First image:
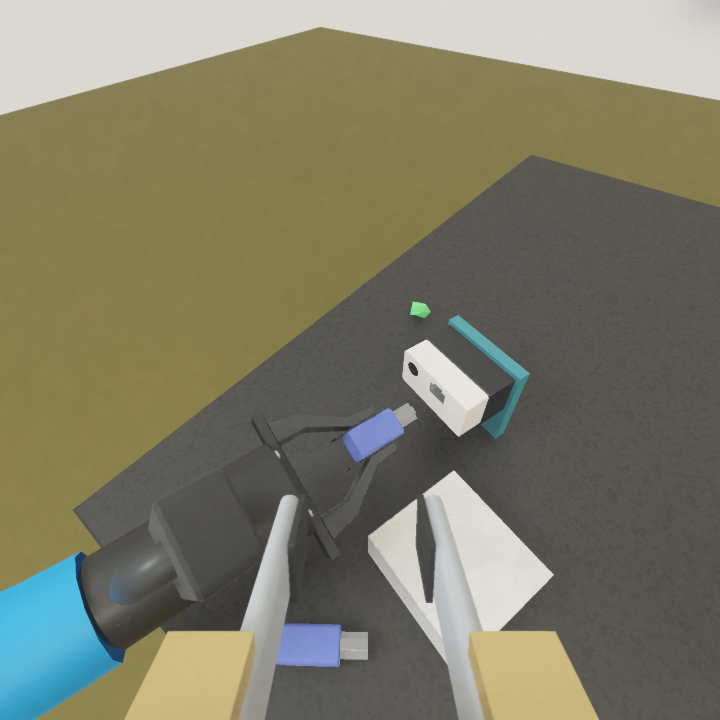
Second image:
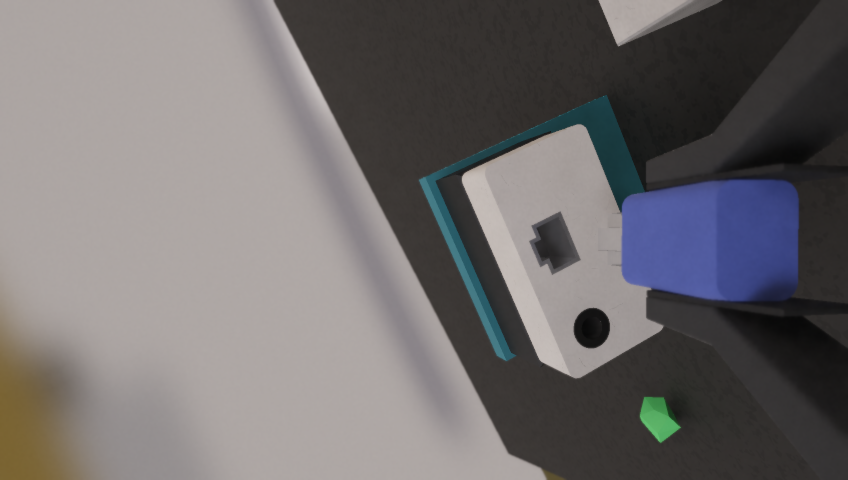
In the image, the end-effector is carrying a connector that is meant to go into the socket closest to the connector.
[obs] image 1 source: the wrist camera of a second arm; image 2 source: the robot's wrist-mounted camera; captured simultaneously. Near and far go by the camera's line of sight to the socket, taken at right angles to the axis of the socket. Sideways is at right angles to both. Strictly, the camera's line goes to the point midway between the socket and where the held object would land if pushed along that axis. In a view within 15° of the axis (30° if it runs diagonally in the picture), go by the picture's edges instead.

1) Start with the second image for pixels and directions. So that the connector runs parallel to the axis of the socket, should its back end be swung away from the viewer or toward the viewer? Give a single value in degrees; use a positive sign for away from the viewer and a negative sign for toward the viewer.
+11
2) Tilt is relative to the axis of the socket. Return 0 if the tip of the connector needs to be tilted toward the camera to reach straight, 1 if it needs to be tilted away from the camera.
0
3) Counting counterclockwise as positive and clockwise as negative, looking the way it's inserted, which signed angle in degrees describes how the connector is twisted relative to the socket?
-25°
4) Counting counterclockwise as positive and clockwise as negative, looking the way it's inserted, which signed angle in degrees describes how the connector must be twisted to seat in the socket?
25°
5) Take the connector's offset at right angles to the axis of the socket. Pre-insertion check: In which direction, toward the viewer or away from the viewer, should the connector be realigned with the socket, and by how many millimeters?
Toward the viewer, 5.5 mm
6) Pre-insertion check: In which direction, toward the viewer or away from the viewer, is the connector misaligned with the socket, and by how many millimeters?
Away from the viewer, 5.5 mm
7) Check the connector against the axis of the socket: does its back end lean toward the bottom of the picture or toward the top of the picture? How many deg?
0 deg
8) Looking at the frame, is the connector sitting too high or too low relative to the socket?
Too high
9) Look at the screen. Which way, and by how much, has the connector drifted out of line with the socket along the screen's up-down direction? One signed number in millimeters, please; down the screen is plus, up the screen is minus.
-1.5 mm
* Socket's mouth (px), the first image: [437, 393]
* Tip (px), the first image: [410, 411]
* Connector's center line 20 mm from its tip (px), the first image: [387, 425]
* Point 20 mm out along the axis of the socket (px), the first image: [413, 407]
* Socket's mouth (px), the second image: [556, 243]
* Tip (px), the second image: [621, 239]
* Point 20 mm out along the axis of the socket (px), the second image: [597, 244]
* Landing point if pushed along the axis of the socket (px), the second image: [575, 238]
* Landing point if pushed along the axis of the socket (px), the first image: [434, 397]
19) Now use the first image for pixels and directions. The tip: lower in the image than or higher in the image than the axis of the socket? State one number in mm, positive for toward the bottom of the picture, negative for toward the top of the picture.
+1.4
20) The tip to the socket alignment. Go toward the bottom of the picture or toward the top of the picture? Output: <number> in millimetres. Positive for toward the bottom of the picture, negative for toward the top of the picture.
-1.4
